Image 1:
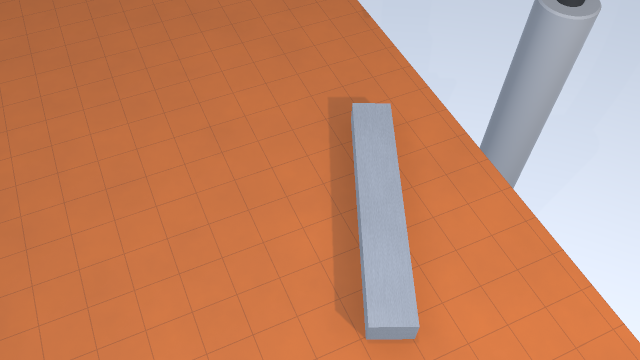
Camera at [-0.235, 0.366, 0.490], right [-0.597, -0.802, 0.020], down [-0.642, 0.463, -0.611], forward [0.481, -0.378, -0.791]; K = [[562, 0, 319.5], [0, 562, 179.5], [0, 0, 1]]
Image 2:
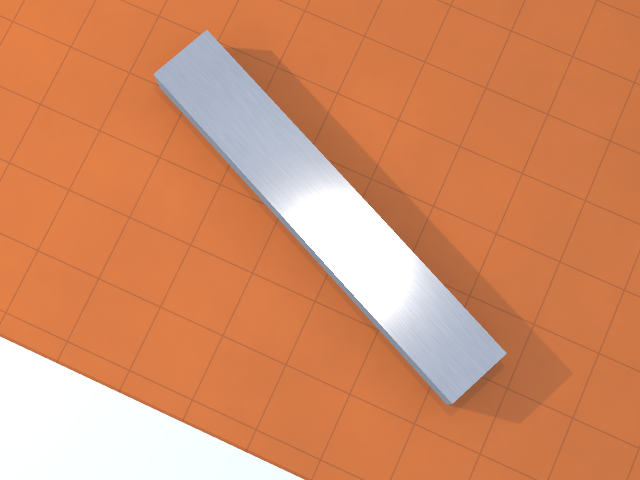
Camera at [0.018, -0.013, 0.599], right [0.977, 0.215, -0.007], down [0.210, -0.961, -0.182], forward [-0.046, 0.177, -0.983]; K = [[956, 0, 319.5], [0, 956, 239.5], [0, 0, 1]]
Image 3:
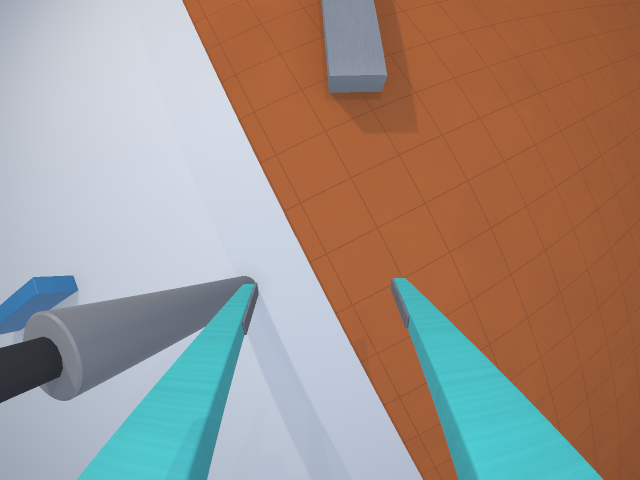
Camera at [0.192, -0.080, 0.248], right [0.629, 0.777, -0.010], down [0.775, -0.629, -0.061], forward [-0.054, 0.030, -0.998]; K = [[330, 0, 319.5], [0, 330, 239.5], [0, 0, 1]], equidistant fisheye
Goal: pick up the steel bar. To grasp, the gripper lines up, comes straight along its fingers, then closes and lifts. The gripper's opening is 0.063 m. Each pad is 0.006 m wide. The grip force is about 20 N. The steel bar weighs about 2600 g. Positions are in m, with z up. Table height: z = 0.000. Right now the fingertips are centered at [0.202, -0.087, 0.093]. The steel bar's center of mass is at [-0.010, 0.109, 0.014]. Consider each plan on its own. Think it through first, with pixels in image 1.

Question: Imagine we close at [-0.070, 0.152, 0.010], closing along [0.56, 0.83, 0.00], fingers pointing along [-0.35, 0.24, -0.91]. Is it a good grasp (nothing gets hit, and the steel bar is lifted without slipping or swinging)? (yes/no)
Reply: Open fingertips: [353, 273] and [419, 271]
Their height above the table: 0.010 m
Way in: clear.
The fingers overlap it by 0.020 m from their tips.
Width at the pads: 0.044 m
Once gripped, the pads press on it head-on.
Weight: about 2600 g
Center of mass: [379, 206]
That's more twist than the pads can resist.
Answer: no

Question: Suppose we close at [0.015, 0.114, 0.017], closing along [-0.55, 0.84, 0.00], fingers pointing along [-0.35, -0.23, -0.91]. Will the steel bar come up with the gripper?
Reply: Open fingertips: [352, 214] and [370, 169]
Their height above the table: 0.017 m
Way in: a finger hits the steel bar at [364, 161].
Answer: No
